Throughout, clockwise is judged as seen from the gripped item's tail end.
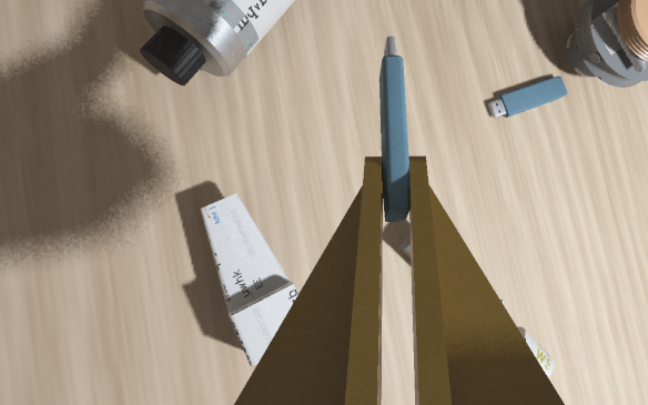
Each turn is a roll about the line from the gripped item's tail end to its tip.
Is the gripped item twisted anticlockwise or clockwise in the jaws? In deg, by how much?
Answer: clockwise, 6°
